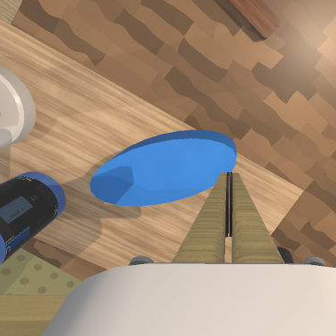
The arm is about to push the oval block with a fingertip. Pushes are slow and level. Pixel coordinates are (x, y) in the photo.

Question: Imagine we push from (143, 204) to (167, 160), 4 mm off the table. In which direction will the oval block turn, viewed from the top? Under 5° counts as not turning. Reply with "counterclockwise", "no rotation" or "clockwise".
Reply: clockwise
